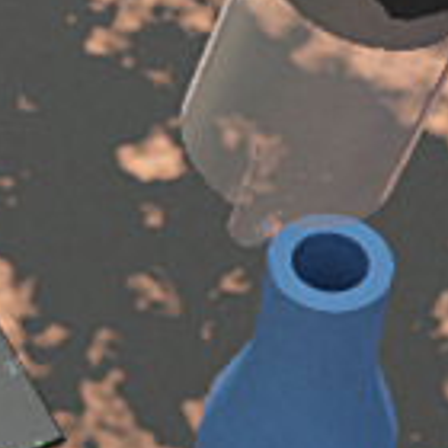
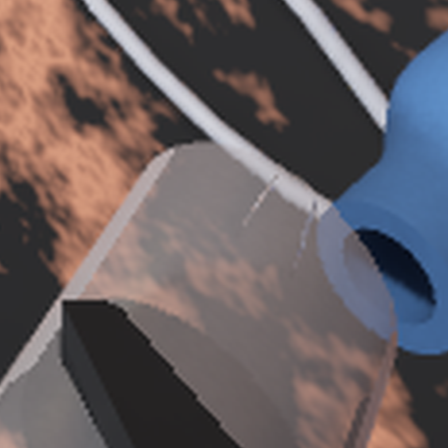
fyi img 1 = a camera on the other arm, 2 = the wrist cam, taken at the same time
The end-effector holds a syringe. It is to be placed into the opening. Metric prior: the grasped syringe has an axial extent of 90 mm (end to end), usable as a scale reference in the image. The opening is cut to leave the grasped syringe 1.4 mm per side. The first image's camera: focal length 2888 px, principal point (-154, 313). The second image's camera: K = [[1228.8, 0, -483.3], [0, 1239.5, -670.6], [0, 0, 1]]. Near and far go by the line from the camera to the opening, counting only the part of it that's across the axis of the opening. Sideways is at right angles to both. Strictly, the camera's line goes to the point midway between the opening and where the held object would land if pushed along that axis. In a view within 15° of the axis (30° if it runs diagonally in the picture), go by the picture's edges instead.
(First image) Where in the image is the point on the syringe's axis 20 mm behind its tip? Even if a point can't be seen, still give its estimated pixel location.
(307, 101)

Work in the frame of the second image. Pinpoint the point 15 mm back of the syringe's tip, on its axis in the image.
(253, 275)

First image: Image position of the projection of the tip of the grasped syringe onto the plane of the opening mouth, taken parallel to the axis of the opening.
(247, 234)

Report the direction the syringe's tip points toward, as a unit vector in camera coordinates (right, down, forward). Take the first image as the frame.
[-0.18, 0.59, 0.79]

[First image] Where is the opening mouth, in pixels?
(330, 262)

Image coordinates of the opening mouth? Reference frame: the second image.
(387, 275)

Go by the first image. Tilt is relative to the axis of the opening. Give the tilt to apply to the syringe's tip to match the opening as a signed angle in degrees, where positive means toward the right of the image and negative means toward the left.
+11°

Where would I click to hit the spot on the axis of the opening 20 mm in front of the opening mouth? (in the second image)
(290, 376)

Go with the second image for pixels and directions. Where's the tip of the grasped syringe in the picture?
(293, 193)

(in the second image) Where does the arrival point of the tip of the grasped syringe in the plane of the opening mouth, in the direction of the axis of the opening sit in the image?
(296, 191)

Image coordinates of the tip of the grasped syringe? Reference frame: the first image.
(247, 230)

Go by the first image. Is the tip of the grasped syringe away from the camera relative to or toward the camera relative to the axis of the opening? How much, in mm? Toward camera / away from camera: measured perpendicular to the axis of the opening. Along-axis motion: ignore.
1.9 mm away

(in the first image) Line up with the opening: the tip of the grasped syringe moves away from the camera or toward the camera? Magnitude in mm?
1.9 mm toward

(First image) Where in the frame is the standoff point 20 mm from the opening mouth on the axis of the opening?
(354, 129)
